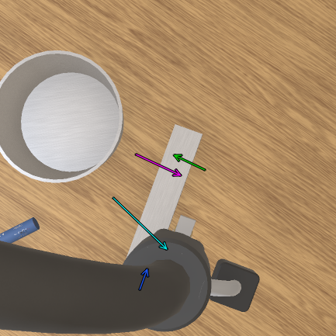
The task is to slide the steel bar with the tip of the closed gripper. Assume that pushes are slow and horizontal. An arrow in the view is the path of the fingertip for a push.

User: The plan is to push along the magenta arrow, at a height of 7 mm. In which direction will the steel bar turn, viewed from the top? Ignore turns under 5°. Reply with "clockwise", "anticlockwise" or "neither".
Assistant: clockwise
